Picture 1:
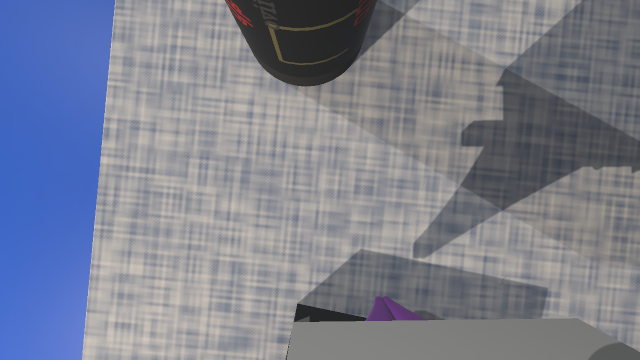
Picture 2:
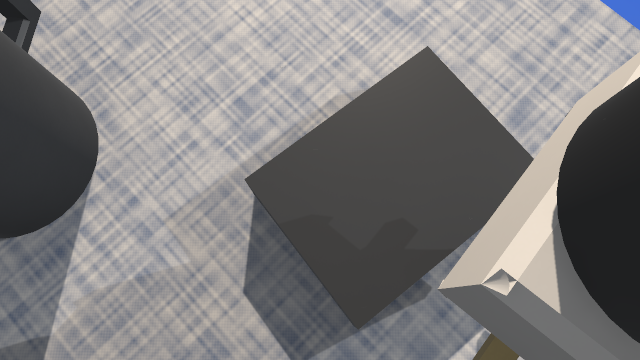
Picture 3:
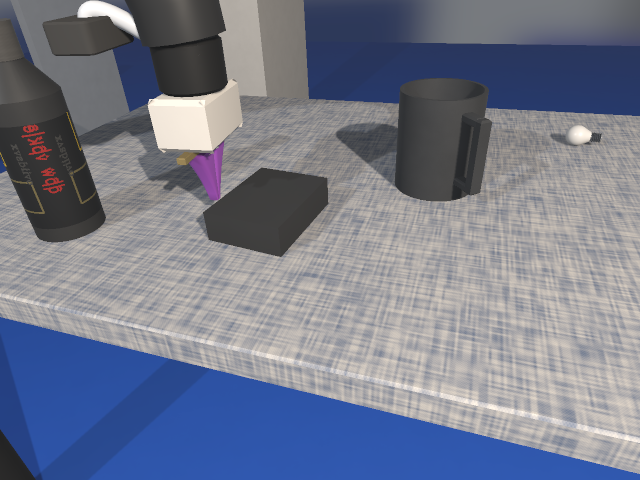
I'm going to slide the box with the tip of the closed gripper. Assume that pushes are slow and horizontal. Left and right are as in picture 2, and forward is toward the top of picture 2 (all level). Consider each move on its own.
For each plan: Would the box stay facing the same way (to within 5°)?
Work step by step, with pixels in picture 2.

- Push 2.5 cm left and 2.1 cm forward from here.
Center of mass: (390, 184)
Path: (498, 263) to (436, 216)
The line of the push goes through the center of mass.
That leaves almost no lever to turn it.
Answer: Yes.

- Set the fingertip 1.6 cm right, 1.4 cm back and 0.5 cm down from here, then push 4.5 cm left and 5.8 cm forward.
Center of mass: (390, 184)
Path: (535, 298) to (423, 169)
Looking along the push, its line passes 1.6 cm right of the center of mass.
Pushing on the right turns it counterclockwise.
Answer: No.

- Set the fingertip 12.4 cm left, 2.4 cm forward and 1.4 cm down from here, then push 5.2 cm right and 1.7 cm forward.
Center of mass: (390, 184)
Path: (220, 215) to (329, 181)
Looking along the push, its line passes 1.2 cm left of the center of mass.
Pushing on the left turns it clockwise.
Answer: No.
